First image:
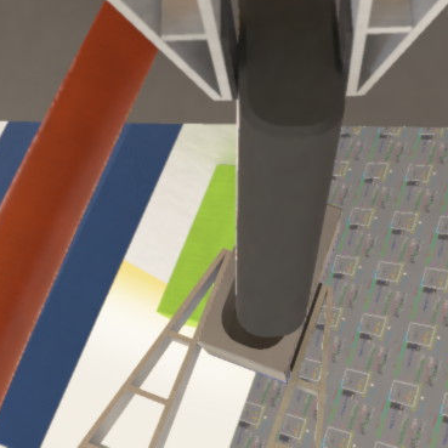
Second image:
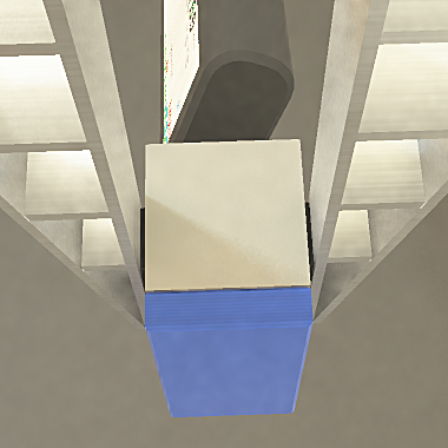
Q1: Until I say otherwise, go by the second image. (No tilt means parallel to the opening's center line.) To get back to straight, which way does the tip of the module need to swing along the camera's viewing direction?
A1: Away from the camera
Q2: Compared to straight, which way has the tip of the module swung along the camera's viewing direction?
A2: Toward the camera
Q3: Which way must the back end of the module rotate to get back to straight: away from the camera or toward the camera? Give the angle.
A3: Toward the camera, 14°
